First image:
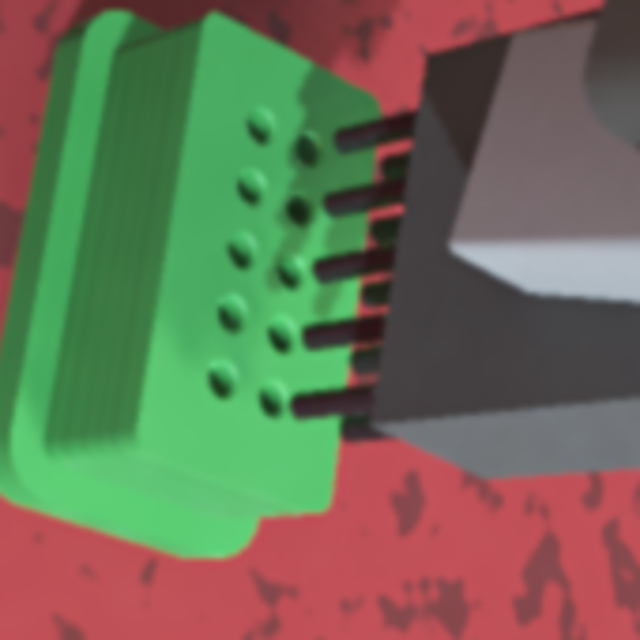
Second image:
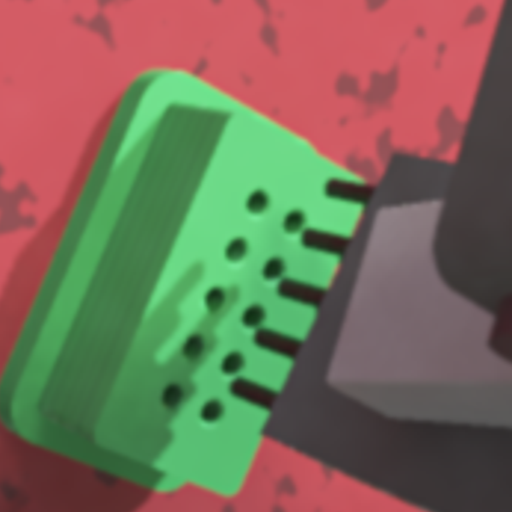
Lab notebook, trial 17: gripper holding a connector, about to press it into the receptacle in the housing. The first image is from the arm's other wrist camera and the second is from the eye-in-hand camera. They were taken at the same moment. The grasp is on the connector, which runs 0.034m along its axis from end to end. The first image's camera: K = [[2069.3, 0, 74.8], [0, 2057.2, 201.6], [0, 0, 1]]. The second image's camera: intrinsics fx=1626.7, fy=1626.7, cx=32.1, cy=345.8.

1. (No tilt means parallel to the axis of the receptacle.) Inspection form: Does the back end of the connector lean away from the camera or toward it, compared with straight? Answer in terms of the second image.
The back end leans 2° toward the camera.

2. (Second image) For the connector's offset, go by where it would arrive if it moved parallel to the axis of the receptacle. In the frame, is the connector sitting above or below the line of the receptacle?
Above

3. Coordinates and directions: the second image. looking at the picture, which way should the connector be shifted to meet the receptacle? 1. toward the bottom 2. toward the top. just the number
1

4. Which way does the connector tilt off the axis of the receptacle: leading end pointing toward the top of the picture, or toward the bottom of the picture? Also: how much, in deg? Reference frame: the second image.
0°

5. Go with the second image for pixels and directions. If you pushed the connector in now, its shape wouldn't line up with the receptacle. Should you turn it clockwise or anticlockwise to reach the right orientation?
Turn it anticlockwise.

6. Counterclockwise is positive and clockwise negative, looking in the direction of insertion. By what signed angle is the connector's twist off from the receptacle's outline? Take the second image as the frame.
-2°
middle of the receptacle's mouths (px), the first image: (267, 261)
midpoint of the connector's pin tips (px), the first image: (345, 283)
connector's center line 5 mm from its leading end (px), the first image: (423, 270)
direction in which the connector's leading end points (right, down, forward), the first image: [-0.64, 0.16, 0.75]
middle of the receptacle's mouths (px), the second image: (235, 309)
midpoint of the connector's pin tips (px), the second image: (304, 298)
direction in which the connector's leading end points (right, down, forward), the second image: [-0.45, -0.21, 0.87]
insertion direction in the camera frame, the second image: [-0.48, -0.22, 0.85]
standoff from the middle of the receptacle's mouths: 6.1 mm
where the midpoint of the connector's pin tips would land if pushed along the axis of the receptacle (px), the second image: (248, 280)
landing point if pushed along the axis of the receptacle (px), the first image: (260, 299)
